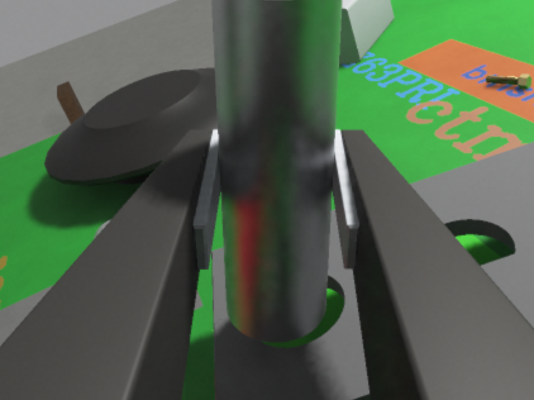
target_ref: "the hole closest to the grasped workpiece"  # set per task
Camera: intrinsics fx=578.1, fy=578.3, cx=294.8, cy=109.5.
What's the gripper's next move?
Tilt the grasped workpiece's back end 16° to the left and 6° away from the viewer, pivoting on its tip. Shift the grasped workpiece 0.5 cm to the right and 0.2 cm away from the viewer. Then guide it straight in.
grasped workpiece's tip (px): (276, 302)
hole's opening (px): (297, 307)
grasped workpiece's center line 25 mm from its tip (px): (276, 223)
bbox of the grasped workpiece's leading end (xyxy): [226, 268, 325, 342]
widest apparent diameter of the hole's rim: 99 px
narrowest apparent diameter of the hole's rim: 69 px
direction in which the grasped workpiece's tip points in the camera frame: [-0.02, 0.90, 0.44]
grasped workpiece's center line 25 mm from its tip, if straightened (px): (245, 225)
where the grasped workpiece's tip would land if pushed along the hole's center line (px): (282, 318)
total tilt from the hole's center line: 17°
